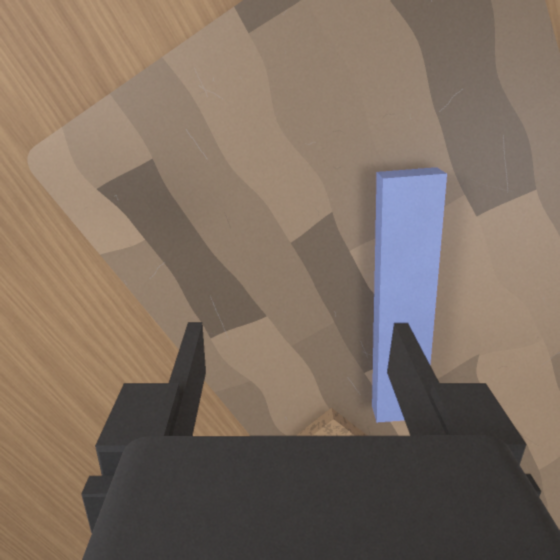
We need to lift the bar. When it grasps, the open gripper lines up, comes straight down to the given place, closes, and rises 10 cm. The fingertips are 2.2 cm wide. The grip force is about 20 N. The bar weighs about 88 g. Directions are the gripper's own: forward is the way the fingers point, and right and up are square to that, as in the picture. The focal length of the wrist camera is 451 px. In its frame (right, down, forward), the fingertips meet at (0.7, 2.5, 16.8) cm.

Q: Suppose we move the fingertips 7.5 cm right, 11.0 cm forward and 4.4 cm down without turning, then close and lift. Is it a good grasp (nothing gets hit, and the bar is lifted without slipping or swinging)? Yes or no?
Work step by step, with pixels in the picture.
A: Open fingertips: (349, 305) and (457, 306)
Their height above the table: 0.9 cm
Way in: clear.
The fingers overlap it by 0.7 cm from their tips.
Width at the pads: 3.5 cm
Once gripped, the pads press on it head-on.
Weight: about 88 g
Center of mass: (403, 308), 0.2 cm horizontally from the middle of where it's gripped
The pads can hold that.
Answer: Yes

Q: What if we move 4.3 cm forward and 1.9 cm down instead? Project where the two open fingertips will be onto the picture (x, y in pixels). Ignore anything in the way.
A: (219, 328) and (363, 329)

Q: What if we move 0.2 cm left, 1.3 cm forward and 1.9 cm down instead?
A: (207, 367) and (373, 367)

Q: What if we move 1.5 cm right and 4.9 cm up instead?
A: (242, 221) and (453, 223)

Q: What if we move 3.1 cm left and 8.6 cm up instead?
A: (78, 96) and (318, 99)

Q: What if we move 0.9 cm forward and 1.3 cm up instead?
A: (205, 302) and (387, 303)

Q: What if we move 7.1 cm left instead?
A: (11, 346) and (199, 346)

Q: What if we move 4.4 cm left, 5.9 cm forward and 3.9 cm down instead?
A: (139, 343) and (270, 343)
